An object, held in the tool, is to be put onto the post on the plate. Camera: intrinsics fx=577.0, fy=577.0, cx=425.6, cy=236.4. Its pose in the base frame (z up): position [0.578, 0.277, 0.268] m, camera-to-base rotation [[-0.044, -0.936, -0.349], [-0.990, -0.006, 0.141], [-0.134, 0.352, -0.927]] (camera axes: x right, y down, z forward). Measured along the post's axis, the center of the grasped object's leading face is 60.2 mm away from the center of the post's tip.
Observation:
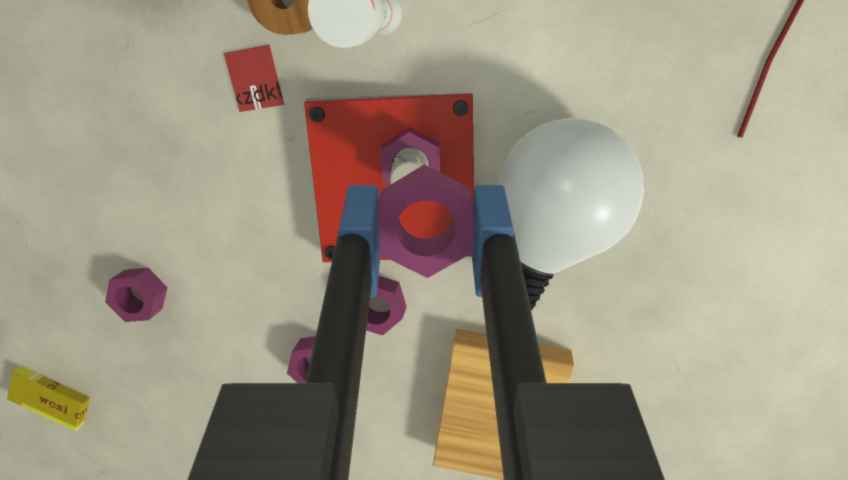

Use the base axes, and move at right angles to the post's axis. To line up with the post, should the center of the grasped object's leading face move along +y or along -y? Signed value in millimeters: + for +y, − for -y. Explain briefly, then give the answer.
Move right ≈ -6.3 mm, along [-0.04, -0.99, -0.14]
Move down in the image ≈ 6.4 mm, along [-1.00, 0.04, 0.01]
y: -6.3 × -0.99 + 6.4 × 0.04 = 6.5 mm
=> 6.5

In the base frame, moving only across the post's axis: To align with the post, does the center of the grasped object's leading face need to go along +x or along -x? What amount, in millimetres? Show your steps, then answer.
Move right ≈ -6.3 mm, along [-0.04, -0.99, -0.14]
Move down in the image ≈ 6.4 mm, along [-1.00, 0.04, 0.01]
x: -6.3 × -0.04 + 6.4 × -1.0 = -6.1 mm
=> -x, 6.1 mm

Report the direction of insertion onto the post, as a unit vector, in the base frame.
[0.00, 0.14, -0.99]

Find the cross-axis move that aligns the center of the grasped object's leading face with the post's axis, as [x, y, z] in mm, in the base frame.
[-6.1, 6.5, 0.9]

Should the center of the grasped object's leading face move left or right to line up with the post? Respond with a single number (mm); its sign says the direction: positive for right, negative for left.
-6.3

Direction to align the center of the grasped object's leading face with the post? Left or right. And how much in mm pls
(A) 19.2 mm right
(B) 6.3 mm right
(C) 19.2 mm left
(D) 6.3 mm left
D

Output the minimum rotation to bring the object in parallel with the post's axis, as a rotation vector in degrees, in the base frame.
[0, 1, 0]

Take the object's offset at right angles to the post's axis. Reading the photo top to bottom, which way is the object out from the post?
Toward the top

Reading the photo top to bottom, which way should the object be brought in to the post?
Toward the bottom
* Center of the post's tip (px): [409, 181]
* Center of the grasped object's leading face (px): [425, 213]
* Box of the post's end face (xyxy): [391, 163, 427, 198]
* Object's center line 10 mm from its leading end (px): [426, 224]
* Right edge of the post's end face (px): [427, 181]
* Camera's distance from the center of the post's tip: 23.0 cm
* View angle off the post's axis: 15°
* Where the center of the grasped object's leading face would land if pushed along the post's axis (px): [425, 165]
